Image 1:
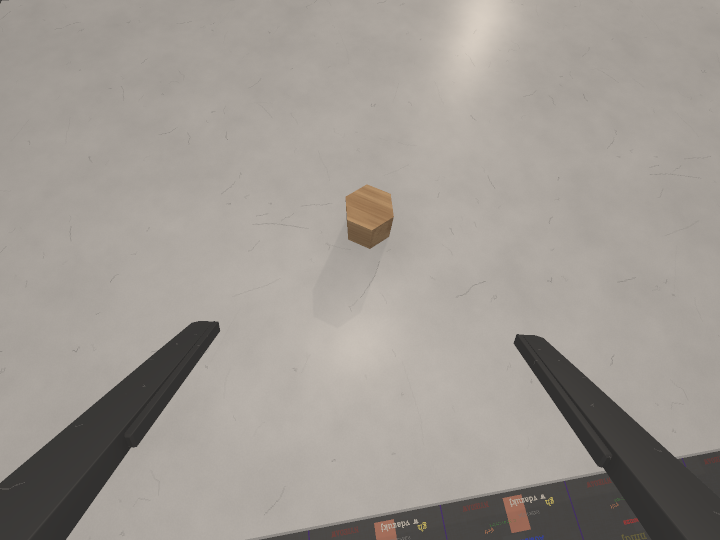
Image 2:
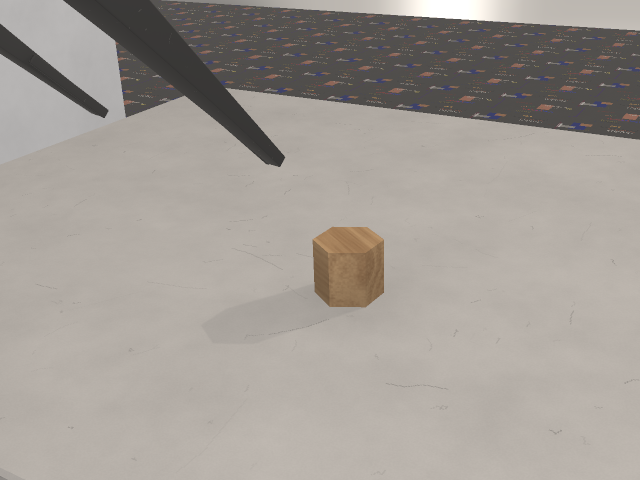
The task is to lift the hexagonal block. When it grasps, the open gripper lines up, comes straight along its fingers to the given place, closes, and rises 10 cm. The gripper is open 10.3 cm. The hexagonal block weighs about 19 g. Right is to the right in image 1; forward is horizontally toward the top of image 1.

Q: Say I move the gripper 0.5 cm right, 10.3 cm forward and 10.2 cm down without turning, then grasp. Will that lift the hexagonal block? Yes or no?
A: Yes
